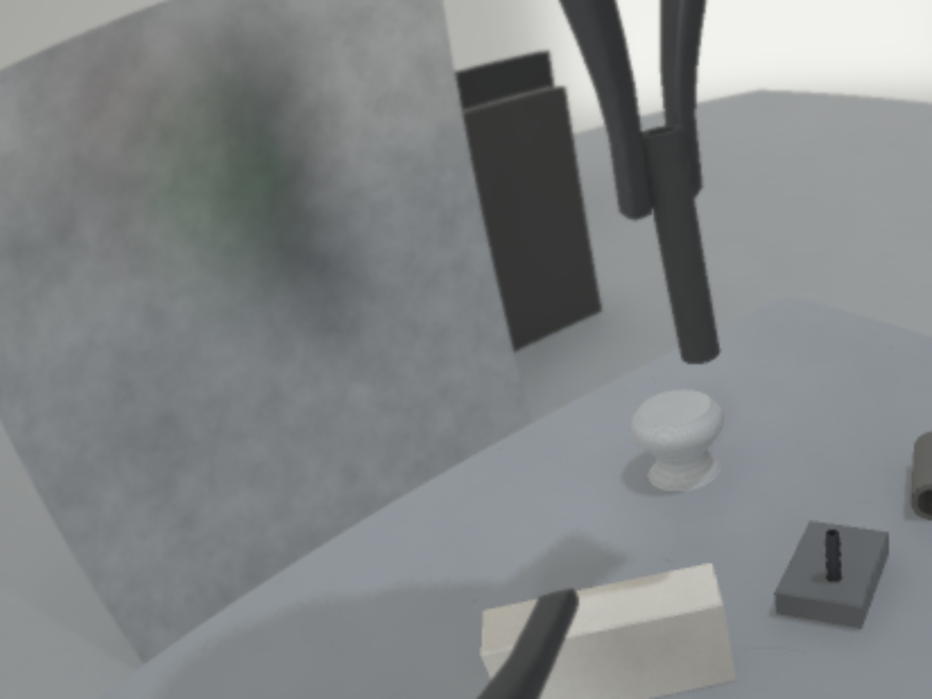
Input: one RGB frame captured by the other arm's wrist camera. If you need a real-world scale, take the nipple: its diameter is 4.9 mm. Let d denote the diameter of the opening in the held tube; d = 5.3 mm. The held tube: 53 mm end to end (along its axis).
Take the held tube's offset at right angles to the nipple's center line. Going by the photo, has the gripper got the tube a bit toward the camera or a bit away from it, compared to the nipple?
A bit toward the camera, 15 mm.

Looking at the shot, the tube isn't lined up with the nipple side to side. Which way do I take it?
Right

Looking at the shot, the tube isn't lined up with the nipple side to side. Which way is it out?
Left

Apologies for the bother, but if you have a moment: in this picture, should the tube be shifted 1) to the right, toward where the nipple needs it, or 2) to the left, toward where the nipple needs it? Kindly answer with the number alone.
1

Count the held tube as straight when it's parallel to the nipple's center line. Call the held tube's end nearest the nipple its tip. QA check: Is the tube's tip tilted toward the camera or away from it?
The tip is tilted 3° away from the camera.

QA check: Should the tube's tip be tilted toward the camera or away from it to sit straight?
The tip should be tilted 3° toward the camera.

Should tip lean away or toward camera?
toward

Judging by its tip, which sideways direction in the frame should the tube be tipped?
Left

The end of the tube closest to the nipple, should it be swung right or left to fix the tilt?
It should be swung left.
